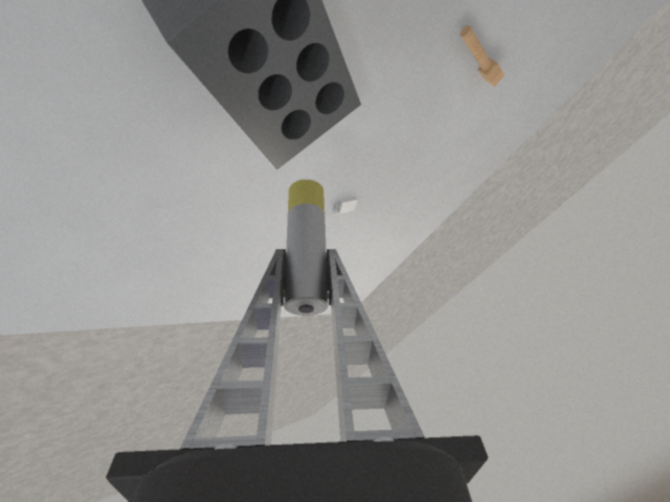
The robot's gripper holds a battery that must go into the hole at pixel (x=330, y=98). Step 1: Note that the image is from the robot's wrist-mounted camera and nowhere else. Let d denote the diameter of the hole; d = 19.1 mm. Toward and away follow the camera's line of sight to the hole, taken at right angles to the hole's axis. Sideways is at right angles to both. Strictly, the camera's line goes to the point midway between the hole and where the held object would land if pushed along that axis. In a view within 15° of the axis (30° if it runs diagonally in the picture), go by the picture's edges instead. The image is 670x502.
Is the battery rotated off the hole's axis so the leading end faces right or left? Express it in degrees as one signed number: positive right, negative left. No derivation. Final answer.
+23
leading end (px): [306, 191]
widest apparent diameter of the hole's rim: 35 px
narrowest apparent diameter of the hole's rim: 26 px
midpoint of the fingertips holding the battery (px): [306, 256]
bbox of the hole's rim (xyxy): [315, 81, 344, 114]
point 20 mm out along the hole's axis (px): [347, 117]
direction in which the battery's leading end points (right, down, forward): [-0.05, -0.83, 0.55]
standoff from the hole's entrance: 44.2 mm
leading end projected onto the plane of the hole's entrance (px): [272, 143]
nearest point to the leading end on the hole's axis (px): [372, 141]
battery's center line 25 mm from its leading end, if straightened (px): [329, 224]
